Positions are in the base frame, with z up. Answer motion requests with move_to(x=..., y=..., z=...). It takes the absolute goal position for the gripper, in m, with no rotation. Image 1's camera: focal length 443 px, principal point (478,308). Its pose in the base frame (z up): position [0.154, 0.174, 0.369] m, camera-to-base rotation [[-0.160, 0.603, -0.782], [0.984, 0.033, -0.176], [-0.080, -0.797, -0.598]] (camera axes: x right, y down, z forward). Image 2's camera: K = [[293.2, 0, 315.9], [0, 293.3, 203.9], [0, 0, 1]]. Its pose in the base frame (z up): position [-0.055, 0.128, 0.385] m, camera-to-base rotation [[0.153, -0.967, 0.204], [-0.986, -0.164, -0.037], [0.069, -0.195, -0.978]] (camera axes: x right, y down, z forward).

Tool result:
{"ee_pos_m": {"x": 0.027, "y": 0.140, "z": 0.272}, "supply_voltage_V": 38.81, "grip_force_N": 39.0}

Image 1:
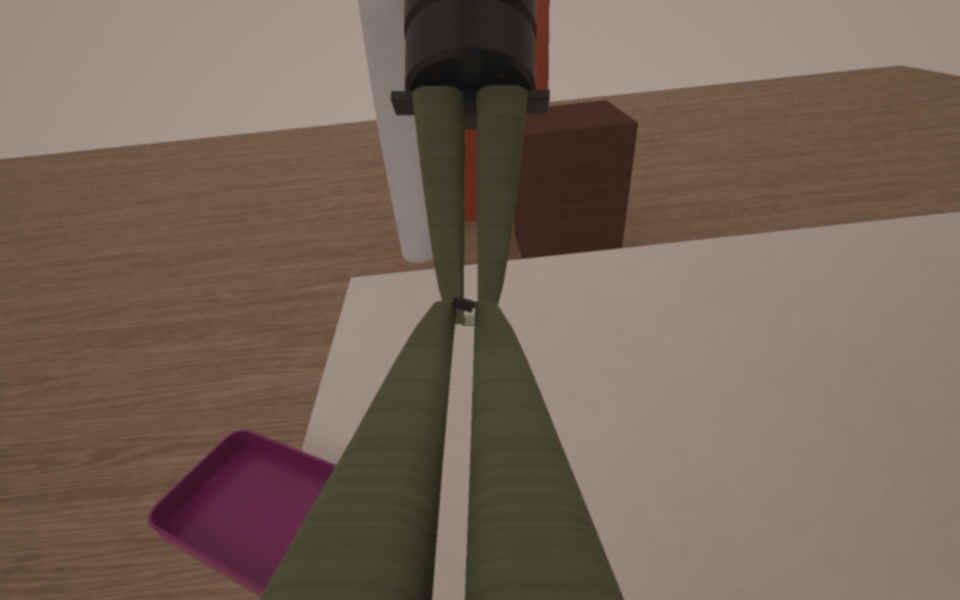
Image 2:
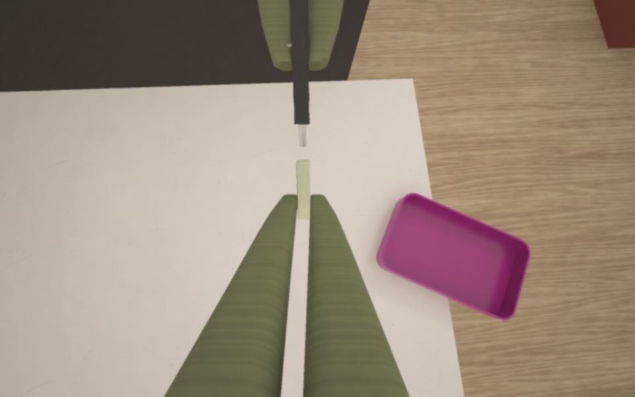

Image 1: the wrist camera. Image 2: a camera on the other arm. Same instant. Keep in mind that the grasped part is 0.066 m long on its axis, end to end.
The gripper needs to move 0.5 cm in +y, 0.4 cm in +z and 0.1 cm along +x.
move_to(x=0.028, y=0.145, z=0.276)
